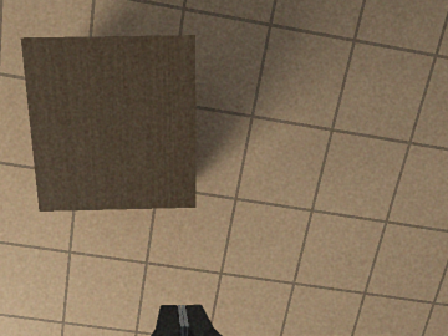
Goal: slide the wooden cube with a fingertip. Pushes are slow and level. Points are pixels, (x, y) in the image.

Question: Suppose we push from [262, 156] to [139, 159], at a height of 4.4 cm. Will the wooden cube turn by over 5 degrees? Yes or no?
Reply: Yes
